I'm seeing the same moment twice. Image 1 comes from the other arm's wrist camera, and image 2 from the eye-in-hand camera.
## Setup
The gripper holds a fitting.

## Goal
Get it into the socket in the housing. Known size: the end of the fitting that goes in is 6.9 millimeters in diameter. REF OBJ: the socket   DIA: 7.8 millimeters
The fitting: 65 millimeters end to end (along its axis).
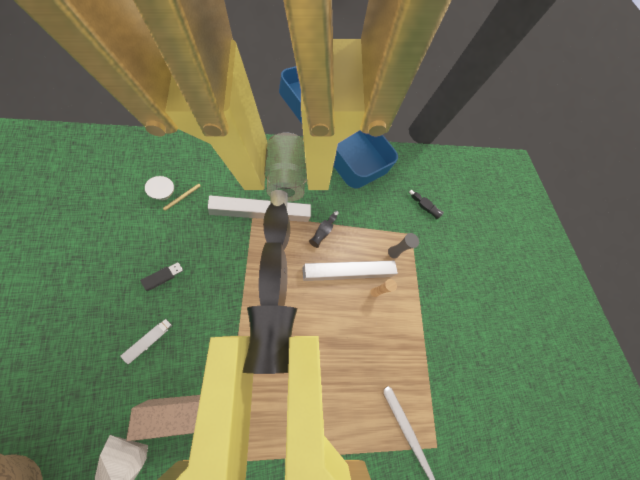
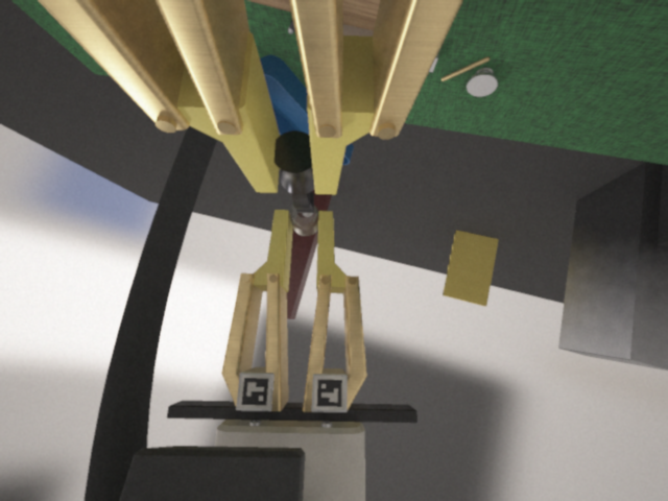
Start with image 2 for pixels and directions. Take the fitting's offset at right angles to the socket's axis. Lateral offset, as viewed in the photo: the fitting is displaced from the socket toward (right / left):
Right
